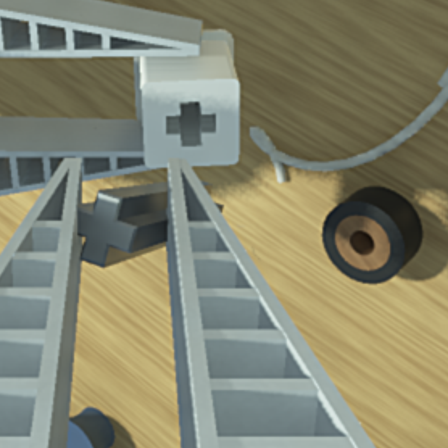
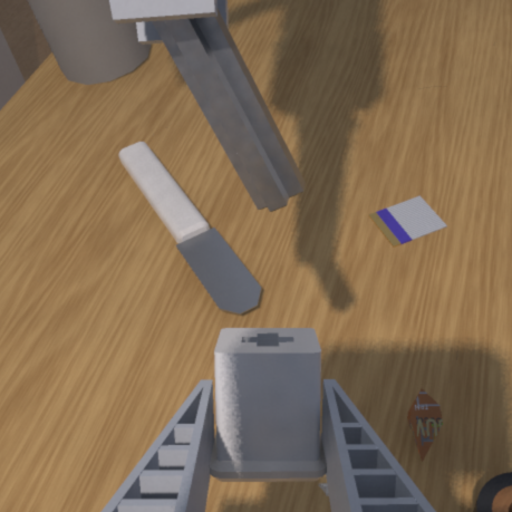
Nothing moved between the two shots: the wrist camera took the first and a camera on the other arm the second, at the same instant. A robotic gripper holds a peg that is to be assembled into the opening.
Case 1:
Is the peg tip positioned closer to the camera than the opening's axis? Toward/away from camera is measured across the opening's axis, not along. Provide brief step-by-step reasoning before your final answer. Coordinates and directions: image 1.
Image 1: tip at [196, 206], opening at [191, 124]
Image 2: tip at [282, 197], opening at [267, 339]
Let g be the gap along the axis, d the offset away from image 1's camera, and s the offset to the right in image 1
s ≈ -1.2 mm
In image 1 it looks 14.9 mm out along the axis: 0.45 g + 0.89 d + 0.01 s = 14.9
In image 2 it looks 26.7 mm out along the axis: 0.97 g + 0.03 d + 0.25 s = 26.7
Solving: g = 27.8 mm, d = 2.7 mm
Final answer: no

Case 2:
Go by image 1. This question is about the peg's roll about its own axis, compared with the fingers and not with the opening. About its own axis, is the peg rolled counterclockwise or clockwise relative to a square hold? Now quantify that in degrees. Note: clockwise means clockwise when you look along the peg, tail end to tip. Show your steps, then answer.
Across its tip, its midline runs from [189, 232] to [203, 181]
Square in the fingers, that would run from [196, 233] to [196, 180]
So it's rolled about 16° clockwise
Final answer: clockwise, 16°

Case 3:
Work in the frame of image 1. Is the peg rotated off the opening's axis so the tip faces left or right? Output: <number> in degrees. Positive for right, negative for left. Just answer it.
+15

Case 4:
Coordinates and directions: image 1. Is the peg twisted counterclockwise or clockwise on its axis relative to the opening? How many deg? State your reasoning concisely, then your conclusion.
Across its tip, its midline runs from [189, 232] to [203, 181]
Matched to the opening, that would run from [196, 233] to [197, 180]
So it's rolled about 14° clockwise
Final answer: clockwise, 14°

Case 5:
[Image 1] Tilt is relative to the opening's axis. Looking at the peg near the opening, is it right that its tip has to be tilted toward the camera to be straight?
Yes

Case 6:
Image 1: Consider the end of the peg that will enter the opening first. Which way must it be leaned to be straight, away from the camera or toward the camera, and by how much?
Toward the camera, 31°
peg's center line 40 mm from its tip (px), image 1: [121, 224]
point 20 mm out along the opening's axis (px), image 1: [198, 171]
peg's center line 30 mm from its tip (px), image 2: [200, 43]
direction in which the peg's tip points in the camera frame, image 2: [0.45, 0.73, 0.51]
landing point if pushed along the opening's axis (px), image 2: [281, 340]
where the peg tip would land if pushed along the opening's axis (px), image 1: [187, 136]

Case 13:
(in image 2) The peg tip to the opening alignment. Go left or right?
left

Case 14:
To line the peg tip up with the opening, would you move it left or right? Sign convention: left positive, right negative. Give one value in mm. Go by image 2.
+2.8
